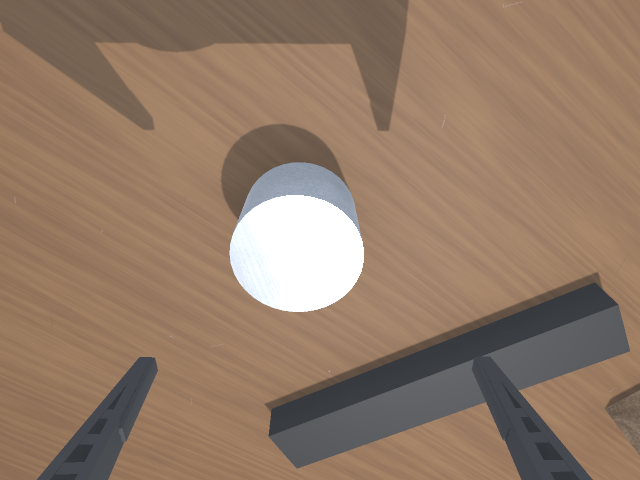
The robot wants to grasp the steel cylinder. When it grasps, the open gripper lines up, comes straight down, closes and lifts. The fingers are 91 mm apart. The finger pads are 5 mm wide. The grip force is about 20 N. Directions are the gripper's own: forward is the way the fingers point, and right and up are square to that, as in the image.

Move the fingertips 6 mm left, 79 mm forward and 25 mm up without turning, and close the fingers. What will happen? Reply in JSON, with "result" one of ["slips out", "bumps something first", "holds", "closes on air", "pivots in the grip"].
{"result": "slips out"}
